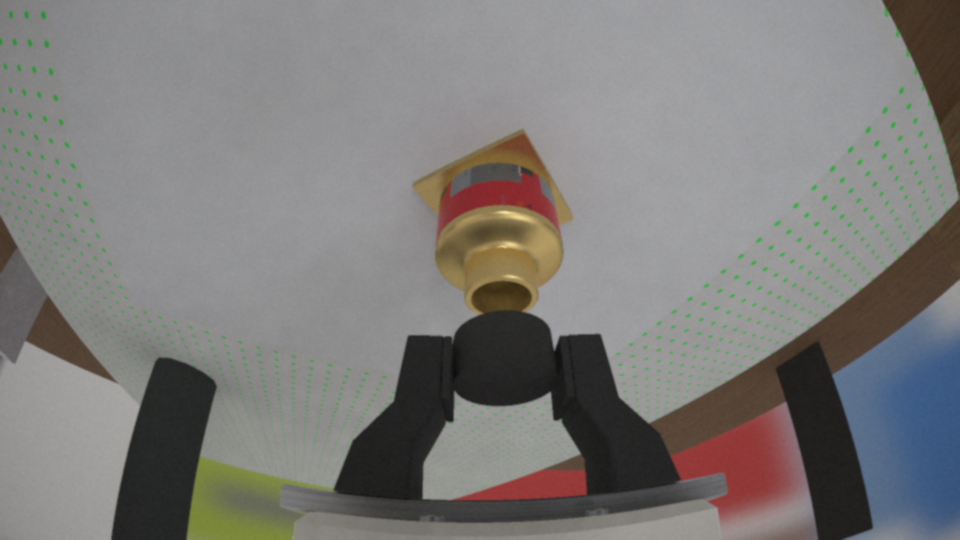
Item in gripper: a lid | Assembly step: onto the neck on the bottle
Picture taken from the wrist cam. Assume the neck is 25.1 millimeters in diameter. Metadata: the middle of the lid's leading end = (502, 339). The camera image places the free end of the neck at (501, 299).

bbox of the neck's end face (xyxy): [465, 277, 537, 318]
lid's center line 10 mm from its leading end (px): (504, 368)
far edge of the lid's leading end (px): (503, 364)
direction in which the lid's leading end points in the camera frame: [-0.04, -0.72, 0.69]
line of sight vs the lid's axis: 56 deg
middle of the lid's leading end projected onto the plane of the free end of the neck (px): (500, 287)
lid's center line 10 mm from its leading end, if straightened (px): (503, 370)
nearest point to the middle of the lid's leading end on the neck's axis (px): (503, 350)

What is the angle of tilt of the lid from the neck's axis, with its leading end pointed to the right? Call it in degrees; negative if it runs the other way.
-2

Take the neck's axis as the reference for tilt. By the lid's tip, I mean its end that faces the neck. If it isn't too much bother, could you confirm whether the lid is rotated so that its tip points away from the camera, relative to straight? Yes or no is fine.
Yes

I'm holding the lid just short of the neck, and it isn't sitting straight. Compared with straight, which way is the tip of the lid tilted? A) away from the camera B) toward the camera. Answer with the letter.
A

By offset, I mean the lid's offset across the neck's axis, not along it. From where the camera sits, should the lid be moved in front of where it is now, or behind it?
behind
